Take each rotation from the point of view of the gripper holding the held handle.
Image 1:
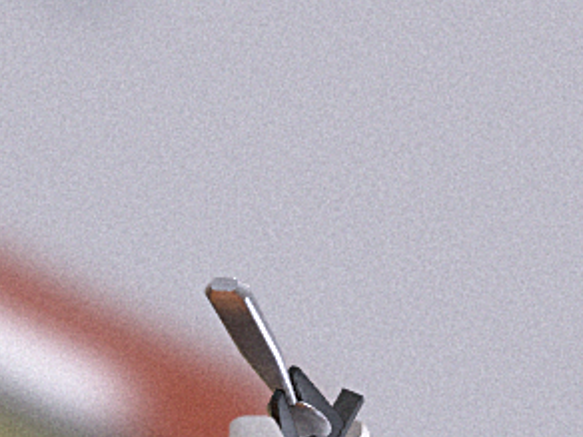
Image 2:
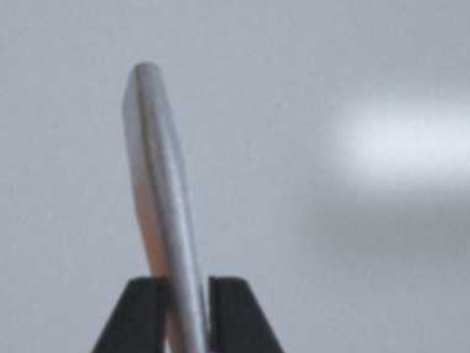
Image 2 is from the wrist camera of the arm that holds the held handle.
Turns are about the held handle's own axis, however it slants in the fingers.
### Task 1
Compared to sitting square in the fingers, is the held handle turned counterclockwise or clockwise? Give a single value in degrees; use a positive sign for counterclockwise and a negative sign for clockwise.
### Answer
-16
